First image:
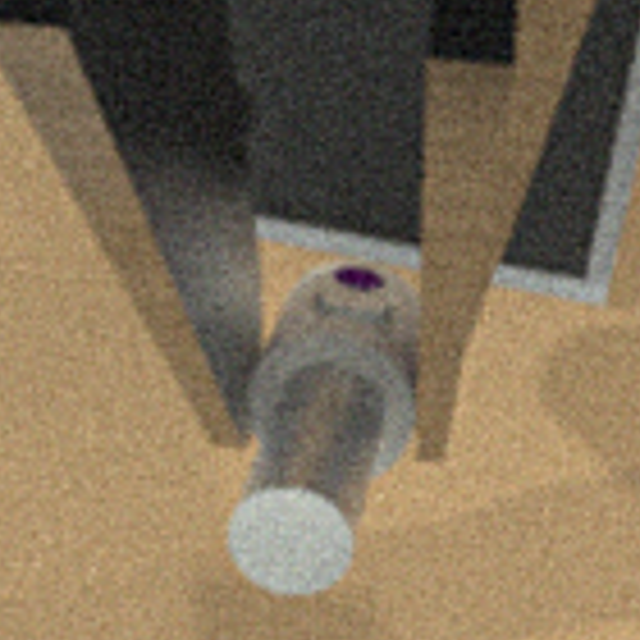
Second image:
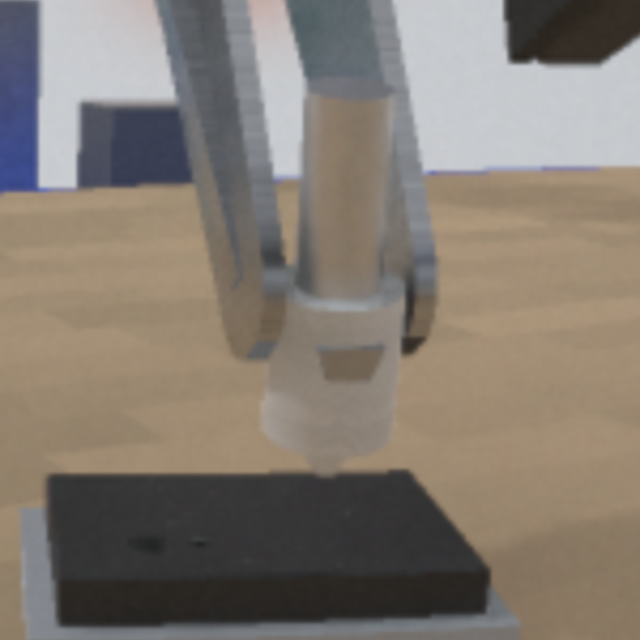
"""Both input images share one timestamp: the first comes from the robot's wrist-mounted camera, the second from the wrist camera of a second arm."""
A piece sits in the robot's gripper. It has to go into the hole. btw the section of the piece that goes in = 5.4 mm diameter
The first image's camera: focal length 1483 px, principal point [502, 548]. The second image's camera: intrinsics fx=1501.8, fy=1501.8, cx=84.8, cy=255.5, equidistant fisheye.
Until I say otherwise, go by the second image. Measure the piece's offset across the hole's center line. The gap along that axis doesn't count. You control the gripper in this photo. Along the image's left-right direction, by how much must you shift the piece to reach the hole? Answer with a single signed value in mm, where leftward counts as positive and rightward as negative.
+20 mm

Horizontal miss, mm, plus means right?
20 mm

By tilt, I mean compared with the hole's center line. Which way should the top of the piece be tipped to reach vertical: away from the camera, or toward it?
away

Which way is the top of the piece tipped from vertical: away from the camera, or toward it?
toward

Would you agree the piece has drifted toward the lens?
Yes

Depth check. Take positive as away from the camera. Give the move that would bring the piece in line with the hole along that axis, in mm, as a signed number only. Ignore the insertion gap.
+11

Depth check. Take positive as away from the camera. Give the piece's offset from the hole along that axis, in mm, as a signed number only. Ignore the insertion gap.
-11
